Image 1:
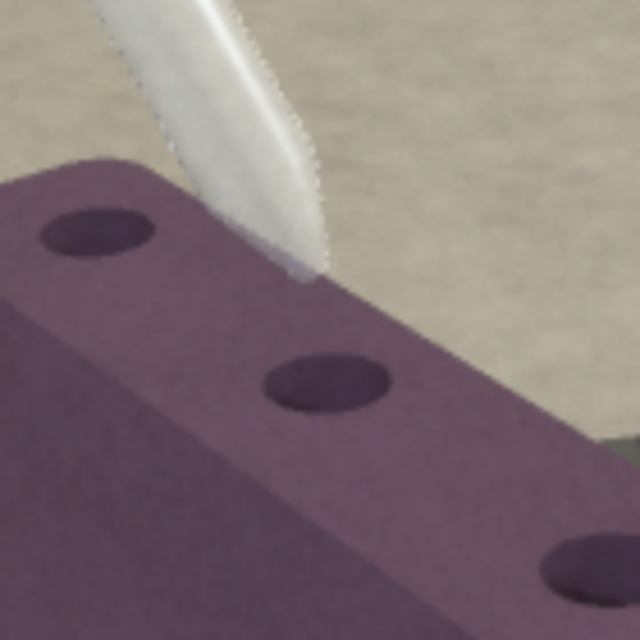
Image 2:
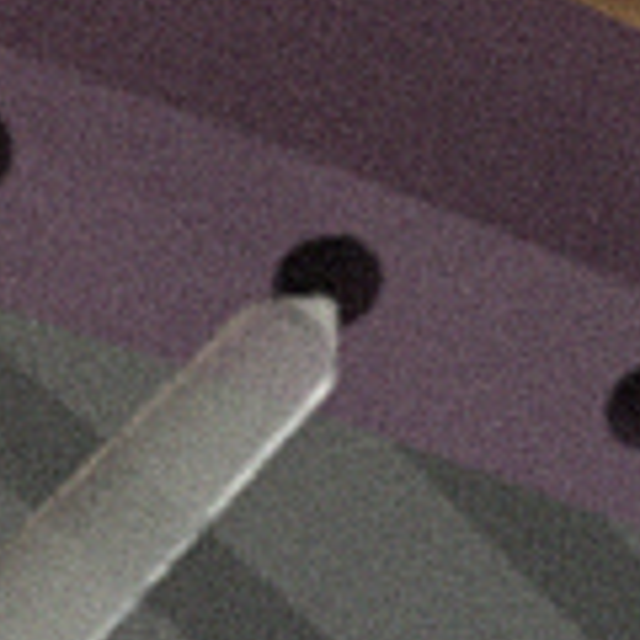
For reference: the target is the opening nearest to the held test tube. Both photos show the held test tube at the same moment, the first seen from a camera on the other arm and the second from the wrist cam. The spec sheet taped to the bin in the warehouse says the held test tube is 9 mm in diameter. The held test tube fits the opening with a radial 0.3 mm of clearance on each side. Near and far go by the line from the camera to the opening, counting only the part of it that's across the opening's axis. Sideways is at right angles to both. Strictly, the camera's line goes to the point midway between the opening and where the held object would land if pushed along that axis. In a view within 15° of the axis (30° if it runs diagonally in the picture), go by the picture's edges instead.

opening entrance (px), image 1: (327, 383)
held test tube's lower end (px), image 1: (316, 277)
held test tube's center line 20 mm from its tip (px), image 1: (178, 34)
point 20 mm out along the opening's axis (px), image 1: (314, 128)
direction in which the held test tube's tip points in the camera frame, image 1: [0.50, 0.86, 0.12]
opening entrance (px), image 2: (327, 283)
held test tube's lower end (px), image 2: (324, 309)
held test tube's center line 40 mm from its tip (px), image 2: (86, 556)
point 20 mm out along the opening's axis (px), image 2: (377, 419)
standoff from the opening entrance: 7.3 mm
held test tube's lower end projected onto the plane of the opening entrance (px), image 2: (307, 263)
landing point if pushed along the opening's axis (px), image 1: (321, 366)

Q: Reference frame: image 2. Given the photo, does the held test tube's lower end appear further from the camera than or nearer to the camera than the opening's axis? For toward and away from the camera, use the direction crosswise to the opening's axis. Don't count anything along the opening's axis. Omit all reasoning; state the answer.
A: nearer

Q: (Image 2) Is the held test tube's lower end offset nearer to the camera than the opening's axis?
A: yes

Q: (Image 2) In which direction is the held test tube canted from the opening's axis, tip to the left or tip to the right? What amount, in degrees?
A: right, 31°

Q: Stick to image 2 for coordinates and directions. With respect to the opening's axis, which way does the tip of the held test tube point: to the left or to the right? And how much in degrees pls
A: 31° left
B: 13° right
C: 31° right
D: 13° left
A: C

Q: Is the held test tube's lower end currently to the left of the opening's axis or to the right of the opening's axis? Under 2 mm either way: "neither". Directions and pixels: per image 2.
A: neither
